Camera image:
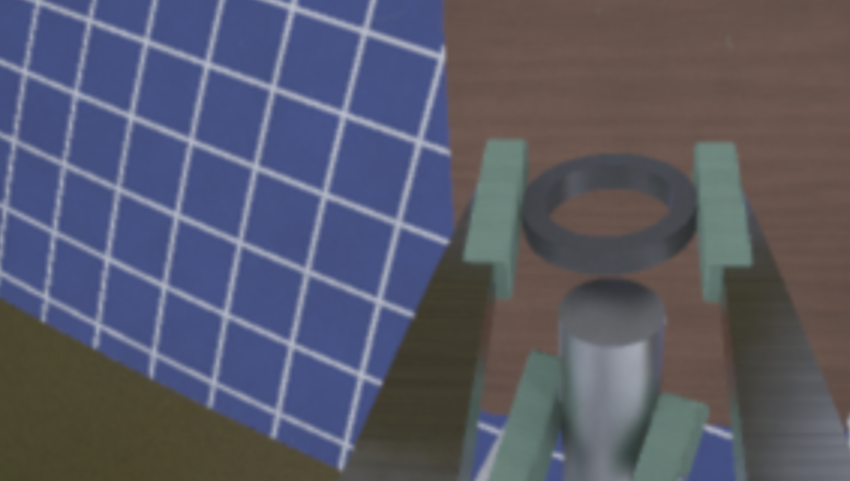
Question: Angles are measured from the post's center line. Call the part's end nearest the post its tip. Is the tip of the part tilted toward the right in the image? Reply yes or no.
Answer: yes

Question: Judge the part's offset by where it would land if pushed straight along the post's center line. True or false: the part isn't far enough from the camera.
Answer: False
